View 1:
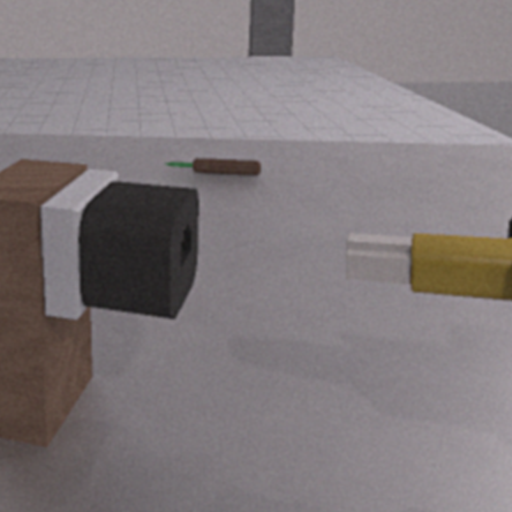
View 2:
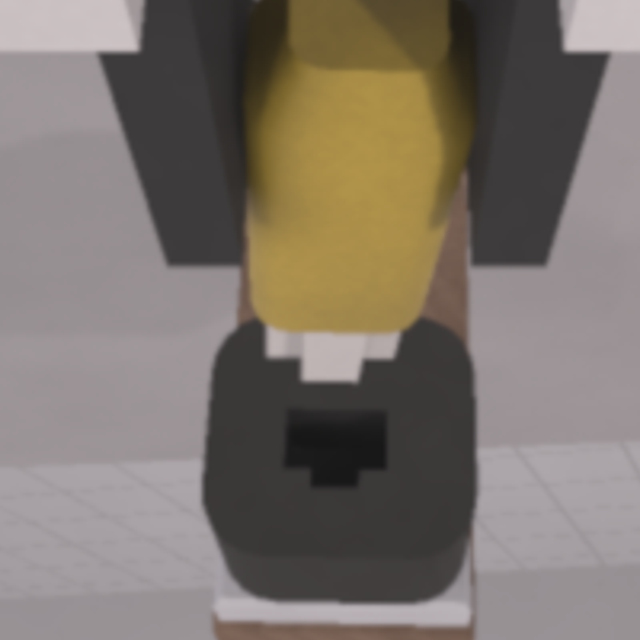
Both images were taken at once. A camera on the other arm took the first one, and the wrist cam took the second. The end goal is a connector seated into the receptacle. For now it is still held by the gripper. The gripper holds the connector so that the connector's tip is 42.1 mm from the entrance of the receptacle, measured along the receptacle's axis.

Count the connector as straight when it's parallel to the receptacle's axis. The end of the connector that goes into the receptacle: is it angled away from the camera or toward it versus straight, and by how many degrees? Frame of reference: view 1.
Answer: Away from the camera, 6°
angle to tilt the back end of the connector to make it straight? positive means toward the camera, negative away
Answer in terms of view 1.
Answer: -6°
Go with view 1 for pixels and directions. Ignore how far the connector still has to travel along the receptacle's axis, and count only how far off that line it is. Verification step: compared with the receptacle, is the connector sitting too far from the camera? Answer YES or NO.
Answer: NO
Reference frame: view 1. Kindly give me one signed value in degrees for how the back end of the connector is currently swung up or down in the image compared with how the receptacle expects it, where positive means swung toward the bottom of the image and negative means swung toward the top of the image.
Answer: -2°
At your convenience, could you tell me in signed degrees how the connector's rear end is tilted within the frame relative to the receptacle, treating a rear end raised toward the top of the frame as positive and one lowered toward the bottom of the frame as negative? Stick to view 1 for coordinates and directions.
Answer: +2°
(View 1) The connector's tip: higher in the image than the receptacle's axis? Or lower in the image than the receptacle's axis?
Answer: higher
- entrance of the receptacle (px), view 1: (186, 246)
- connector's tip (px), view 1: (347, 257)
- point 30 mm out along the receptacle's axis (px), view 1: (298, 260)
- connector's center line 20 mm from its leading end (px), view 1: (433, 263)
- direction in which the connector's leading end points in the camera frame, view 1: [-0.93, -0.02, 0.36]
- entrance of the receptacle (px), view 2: (336, 439)
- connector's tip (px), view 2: (330, 323)
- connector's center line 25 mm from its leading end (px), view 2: (343, 220)
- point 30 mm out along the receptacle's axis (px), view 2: (328, 345)
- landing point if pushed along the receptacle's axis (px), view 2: (341, 461)
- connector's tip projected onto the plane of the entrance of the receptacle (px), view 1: (185, 238)
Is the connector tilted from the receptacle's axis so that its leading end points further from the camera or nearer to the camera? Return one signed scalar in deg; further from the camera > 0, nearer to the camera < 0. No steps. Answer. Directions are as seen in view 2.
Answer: 5
